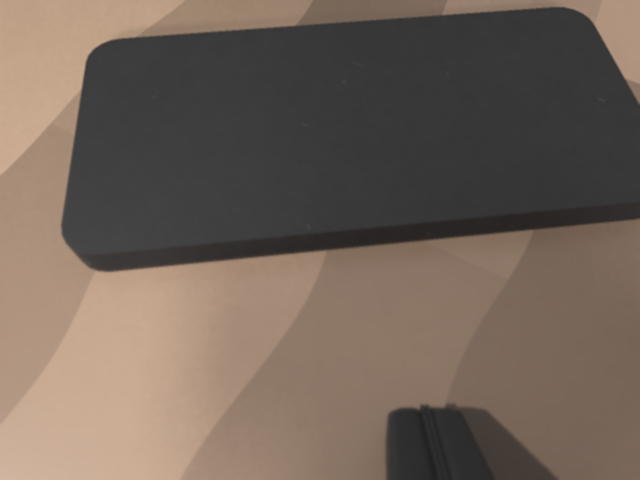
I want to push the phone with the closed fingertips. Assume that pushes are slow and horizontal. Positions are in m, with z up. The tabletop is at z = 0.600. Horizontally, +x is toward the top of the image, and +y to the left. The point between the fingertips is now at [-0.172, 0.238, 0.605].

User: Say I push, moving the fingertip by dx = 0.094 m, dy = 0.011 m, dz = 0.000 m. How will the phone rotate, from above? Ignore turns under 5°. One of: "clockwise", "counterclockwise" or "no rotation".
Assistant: no rotation

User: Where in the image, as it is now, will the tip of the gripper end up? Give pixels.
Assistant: [353, 84]

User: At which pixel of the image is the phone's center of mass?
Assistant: [360, 122]

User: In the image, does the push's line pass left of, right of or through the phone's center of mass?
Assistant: Through it

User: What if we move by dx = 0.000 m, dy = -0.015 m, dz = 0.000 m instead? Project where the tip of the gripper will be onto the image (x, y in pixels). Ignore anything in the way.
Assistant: [498, 423]

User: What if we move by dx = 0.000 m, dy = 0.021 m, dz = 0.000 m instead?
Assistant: [316, 421]

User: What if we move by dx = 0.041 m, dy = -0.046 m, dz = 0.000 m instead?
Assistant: [595, 245]
